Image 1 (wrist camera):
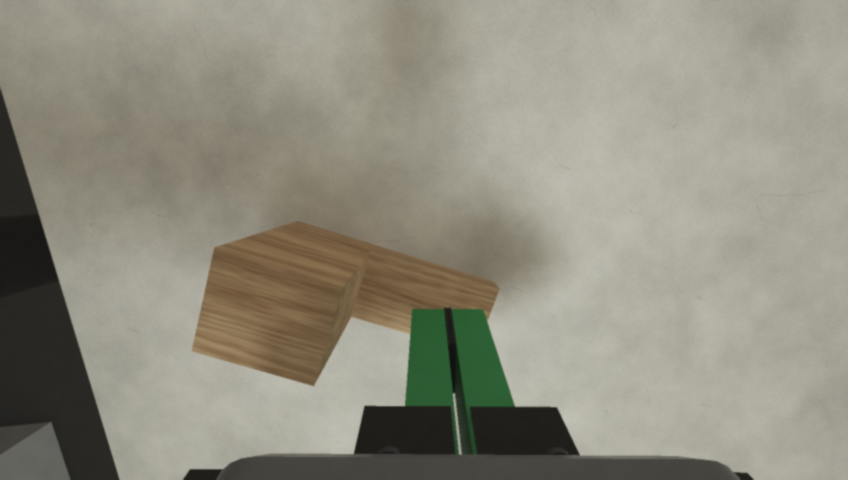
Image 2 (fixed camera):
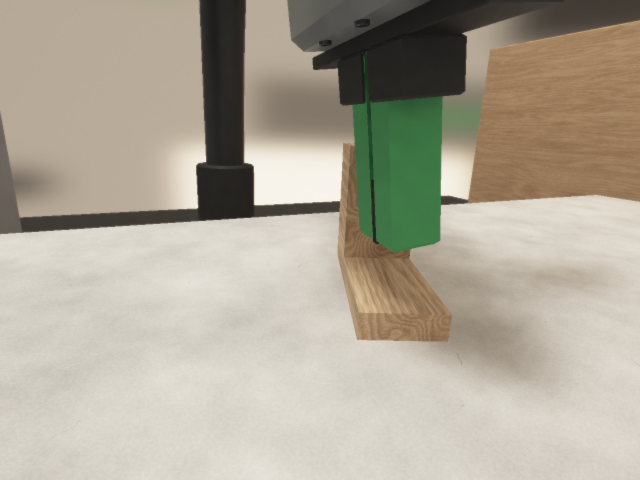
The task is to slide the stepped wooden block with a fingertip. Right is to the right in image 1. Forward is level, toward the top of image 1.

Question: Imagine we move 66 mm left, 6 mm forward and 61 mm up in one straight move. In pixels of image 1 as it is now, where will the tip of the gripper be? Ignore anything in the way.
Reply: (215, 407)

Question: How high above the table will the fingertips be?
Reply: 97 mm

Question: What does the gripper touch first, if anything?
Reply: The stepped wooden block

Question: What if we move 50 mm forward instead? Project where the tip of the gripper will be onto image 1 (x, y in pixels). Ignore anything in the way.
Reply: (448, 218)

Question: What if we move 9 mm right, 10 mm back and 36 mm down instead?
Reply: (459, 318)

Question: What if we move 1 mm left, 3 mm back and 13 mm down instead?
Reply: (443, 324)

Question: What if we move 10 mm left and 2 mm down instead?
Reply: (425, 327)

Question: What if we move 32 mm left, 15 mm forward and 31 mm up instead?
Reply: (361, 325)

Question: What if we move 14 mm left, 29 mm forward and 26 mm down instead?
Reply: (416, 253)
